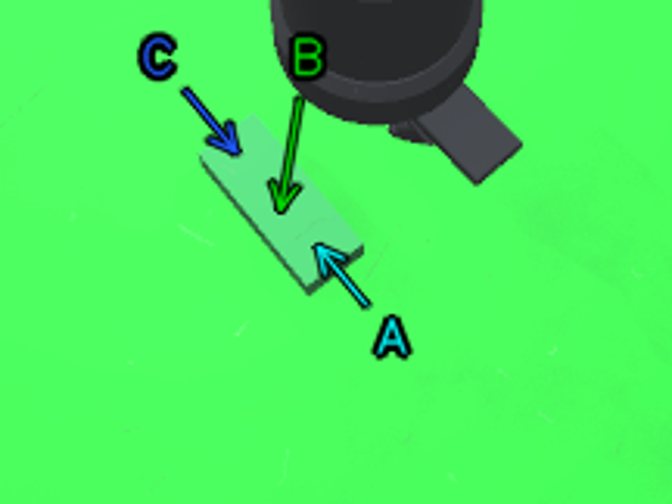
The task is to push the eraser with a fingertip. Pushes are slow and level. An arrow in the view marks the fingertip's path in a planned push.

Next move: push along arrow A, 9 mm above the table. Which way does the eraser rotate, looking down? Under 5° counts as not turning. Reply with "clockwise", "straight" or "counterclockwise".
straight
